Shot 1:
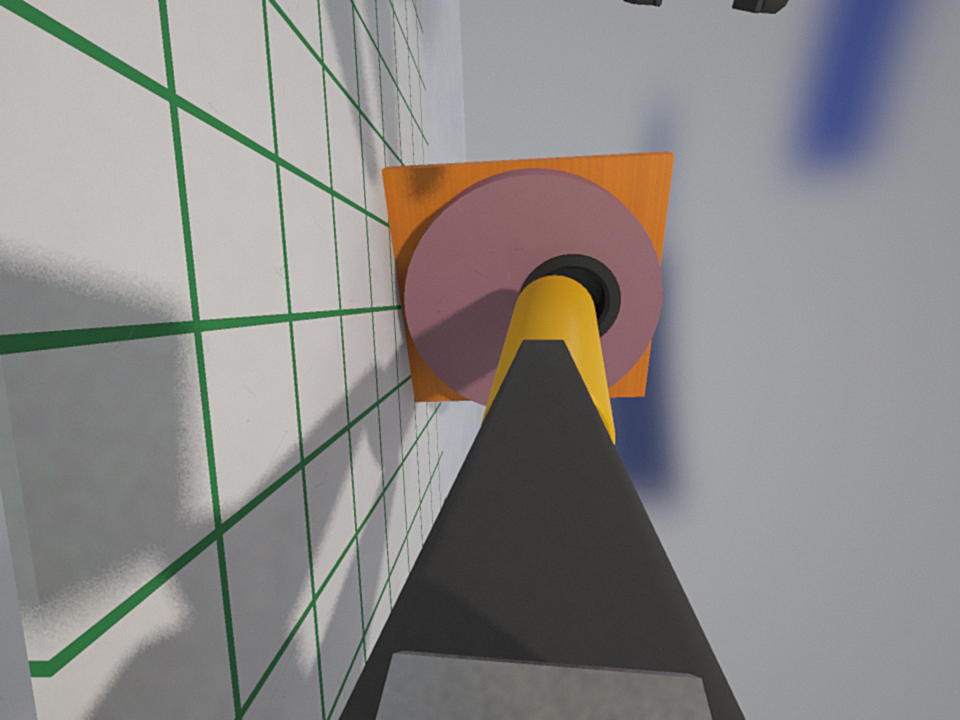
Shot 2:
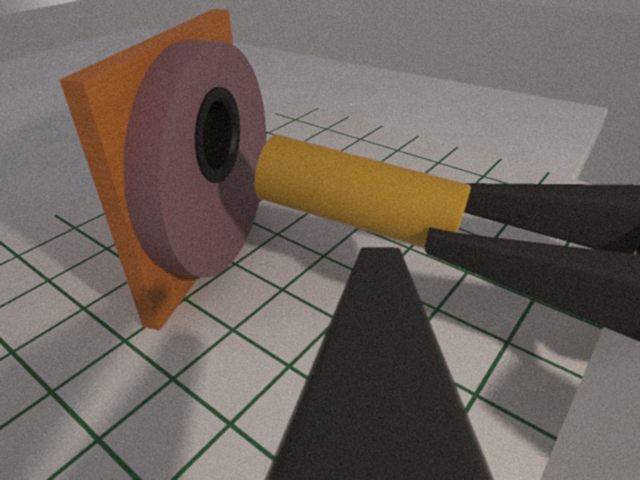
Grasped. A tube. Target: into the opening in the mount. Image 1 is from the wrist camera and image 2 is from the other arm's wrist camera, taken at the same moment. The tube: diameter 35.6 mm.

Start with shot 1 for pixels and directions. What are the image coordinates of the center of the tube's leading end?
(554, 314)
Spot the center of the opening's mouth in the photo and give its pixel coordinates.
(569, 304)
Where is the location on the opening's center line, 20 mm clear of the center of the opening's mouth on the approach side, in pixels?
(574, 321)
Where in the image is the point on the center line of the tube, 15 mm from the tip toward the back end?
(553, 326)
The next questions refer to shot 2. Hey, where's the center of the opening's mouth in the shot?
(220, 136)
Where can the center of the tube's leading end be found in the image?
(270, 167)
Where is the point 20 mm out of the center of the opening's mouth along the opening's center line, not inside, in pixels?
(254, 139)
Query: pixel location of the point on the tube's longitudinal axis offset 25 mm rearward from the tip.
(313, 179)
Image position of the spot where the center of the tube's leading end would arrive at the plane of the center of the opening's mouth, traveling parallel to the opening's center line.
(216, 160)
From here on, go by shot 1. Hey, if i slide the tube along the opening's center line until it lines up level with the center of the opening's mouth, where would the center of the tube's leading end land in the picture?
(548, 289)
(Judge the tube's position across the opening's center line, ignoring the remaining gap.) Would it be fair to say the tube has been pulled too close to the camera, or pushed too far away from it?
pulled
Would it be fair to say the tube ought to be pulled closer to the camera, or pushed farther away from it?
pushed
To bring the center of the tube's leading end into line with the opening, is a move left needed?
no
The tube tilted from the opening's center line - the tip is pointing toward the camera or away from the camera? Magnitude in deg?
away, 7 degrees
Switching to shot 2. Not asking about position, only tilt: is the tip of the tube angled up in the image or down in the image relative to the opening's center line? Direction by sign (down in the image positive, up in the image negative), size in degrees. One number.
-8
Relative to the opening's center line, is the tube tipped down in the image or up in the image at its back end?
down
